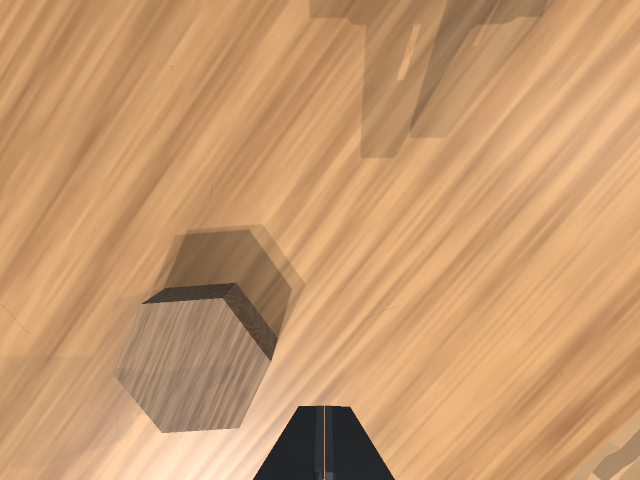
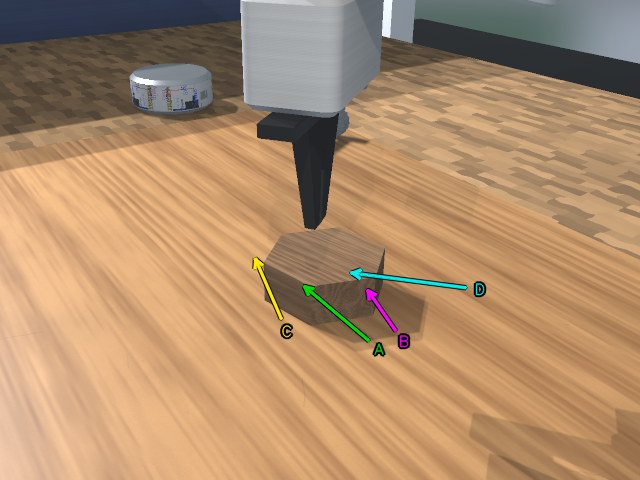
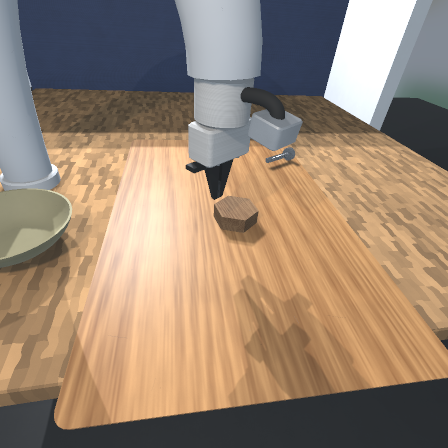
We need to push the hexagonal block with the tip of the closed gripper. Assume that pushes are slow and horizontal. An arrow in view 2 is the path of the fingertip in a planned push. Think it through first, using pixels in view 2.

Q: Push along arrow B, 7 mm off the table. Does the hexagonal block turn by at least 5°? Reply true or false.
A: Center of mass: (325, 273)
Path: (395, 330) to (367, 290)
Looking along the push, its line passes 20 mm right of the center of mass.
Pushing on the right turns it counterclockwise.
Answer: true
